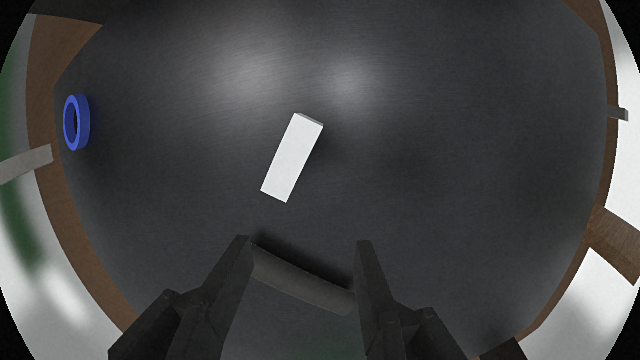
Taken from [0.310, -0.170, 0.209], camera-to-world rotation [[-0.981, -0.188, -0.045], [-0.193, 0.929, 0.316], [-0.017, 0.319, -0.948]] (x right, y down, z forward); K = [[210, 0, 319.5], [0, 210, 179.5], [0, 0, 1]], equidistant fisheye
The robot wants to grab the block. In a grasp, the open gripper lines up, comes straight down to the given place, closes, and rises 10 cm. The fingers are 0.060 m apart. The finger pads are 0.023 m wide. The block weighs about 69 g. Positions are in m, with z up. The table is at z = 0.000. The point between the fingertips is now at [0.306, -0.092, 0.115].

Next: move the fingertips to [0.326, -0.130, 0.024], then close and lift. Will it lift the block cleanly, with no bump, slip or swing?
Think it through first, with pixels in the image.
Open fingertips: [264, 152] and [330, 154]
Their height above the table: 0.024 m
Way in: clear.
The fingers overlap it by 0.016 m from their tips.
Width at the pads: 0.036 m
Once gripped, the pads press on it head-on.
Weight: about 69 g
Center of mass: [292, 155], 0.003 m horizontally from the middle of where it's gripped
The pads can hold that.
Answer: Yes
